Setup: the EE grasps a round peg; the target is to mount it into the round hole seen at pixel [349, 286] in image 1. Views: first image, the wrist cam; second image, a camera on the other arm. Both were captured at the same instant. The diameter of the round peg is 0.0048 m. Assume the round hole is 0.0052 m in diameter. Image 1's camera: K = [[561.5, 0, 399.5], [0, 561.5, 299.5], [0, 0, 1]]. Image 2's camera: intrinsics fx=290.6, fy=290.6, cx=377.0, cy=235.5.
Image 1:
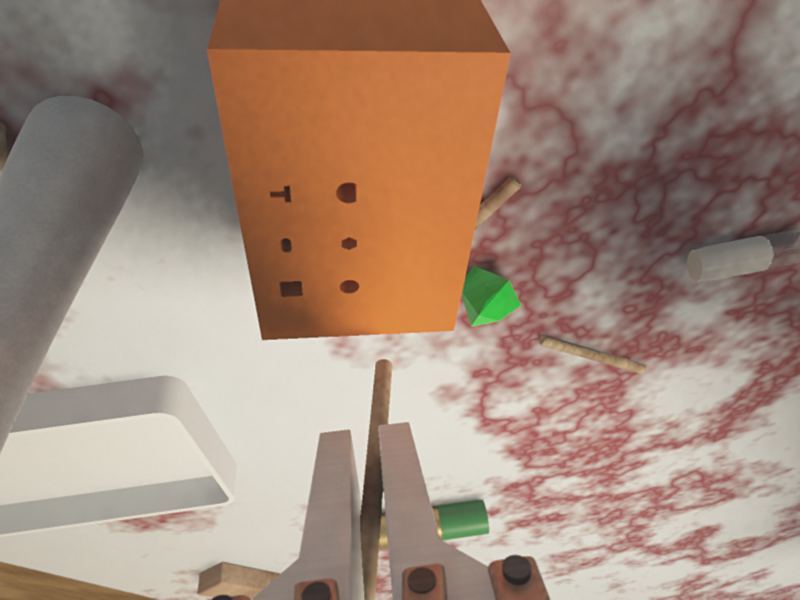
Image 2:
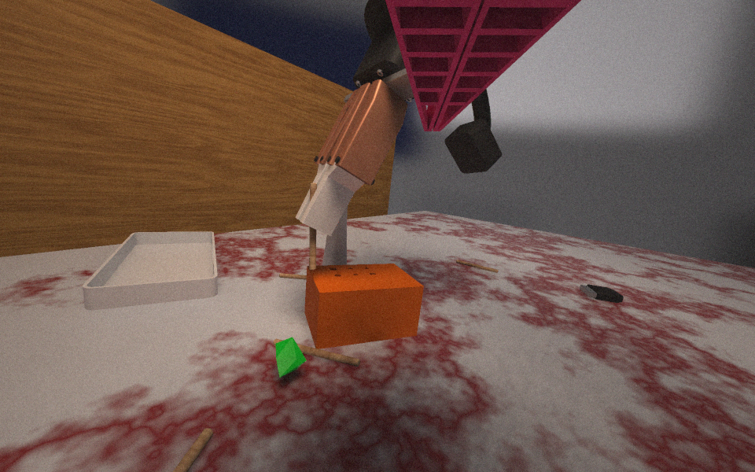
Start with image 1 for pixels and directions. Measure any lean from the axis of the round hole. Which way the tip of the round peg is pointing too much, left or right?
It points too much to the right.

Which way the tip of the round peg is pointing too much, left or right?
It points too much to the right.

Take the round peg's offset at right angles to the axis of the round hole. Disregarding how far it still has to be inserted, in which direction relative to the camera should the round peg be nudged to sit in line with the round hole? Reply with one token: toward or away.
toward

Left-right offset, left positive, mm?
-7.3 mm

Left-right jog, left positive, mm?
7.3 mm
